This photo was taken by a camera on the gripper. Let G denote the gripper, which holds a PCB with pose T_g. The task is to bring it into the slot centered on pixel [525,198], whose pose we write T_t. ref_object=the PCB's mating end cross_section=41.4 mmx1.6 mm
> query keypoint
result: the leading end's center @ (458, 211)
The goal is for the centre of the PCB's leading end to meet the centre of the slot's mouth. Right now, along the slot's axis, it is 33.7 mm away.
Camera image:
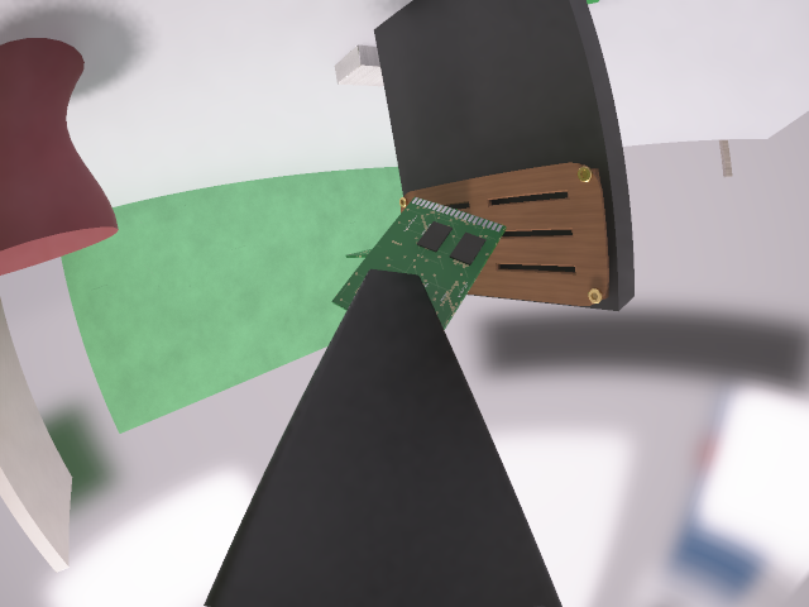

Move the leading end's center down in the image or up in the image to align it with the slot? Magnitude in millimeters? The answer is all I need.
1.2 mm up
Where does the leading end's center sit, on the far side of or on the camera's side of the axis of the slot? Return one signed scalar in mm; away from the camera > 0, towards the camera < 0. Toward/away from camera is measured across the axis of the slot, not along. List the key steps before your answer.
Leading end at (458, 211), slot at (525, 198)
Gap along the axis ≈ 33.7 mm
Pushed straight in, it lands at (507, 203)
Its miss has a component of 18.0 px away from the camera
Scale that way ≈ 1.79 px/mm
Offset = 18.0 / 1.79 = 10.1 mm
Answer: 10.1
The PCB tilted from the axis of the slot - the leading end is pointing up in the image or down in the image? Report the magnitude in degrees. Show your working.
Leading end at (458, 211)
30 mm back along its center line: (419, 266)
If it were straight, that would be at (399, 221)
The difference has a component of 48.6 px down in the image
At about 2.83 px/mm, that's 48.6 / 2.83 = 17.2 mm
Its rear end leans asin(17.2 / 30) = 35° that way, so its leading end points up in the image
Answer: 35° up
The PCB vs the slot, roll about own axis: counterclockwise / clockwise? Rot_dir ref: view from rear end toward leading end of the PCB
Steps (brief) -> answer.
Across its leading end, its midline runs from (415, 197) to (506, 227)
Matched to the slot, that would run from (424, 215) to (499, 206)
So it's rolled about 29° clockwise
Answer: clockwise
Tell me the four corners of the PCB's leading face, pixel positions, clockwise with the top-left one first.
(415, 196), (506, 225), (506, 228), (416, 199)
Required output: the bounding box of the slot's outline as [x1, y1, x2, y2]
[488, 191, 567, 205]
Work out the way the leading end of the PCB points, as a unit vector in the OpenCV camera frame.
[0.54, -0.77, 0.33]
